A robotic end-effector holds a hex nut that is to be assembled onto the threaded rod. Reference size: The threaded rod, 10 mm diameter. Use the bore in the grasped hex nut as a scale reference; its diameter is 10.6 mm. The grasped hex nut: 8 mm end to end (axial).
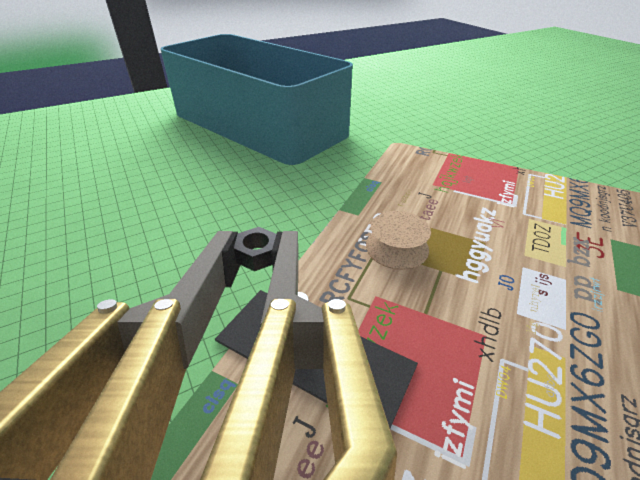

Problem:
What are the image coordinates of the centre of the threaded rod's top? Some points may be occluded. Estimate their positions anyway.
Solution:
(298, 299)

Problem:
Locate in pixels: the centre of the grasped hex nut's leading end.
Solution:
(257, 256)

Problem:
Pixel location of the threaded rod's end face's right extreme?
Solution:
(308, 298)

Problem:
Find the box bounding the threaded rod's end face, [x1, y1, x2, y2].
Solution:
[288, 291, 308, 307]

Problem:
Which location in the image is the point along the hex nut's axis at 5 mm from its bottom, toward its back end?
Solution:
(256, 247)

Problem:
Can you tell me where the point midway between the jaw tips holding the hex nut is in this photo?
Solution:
(258, 248)

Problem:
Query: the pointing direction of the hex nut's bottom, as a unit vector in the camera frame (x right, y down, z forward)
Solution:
[-0.02, 0.76, 0.64]

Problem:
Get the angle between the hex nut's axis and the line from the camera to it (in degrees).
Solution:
48

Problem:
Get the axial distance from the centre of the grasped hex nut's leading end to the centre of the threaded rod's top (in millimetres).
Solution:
29

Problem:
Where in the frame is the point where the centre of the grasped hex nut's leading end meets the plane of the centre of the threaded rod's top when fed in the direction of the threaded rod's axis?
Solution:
(264, 302)

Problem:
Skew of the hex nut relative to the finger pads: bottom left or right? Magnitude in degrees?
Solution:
1° left

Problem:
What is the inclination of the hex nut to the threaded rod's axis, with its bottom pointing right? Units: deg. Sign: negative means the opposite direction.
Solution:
-1

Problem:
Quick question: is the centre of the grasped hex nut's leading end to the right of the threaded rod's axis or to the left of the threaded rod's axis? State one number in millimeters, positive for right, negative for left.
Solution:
-16

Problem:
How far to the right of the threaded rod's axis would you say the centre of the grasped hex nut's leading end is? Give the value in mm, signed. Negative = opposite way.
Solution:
-16
